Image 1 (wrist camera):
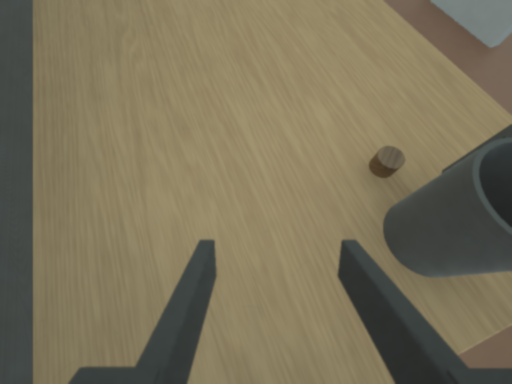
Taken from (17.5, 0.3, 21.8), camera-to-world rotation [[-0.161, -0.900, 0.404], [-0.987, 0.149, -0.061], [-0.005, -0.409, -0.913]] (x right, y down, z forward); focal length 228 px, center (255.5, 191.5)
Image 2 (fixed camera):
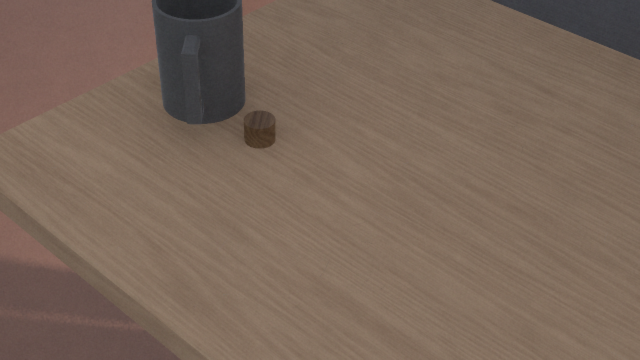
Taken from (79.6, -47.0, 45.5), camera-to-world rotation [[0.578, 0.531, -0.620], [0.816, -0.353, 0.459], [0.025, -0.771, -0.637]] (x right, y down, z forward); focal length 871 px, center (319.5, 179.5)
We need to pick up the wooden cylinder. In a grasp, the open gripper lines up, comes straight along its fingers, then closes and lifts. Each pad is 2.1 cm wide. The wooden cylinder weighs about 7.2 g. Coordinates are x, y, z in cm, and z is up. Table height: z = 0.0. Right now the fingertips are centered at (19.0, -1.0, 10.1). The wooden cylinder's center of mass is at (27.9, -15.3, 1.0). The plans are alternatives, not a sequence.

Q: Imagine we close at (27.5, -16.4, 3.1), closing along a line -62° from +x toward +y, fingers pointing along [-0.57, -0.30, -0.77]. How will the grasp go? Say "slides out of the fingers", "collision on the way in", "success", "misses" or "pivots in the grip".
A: misses

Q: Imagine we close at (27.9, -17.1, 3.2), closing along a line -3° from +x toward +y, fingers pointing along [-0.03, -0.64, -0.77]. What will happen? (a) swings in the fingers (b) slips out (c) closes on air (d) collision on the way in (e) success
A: c

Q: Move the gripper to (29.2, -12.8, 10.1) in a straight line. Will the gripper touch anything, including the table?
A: No.

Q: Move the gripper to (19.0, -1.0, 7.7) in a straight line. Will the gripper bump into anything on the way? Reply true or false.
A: false
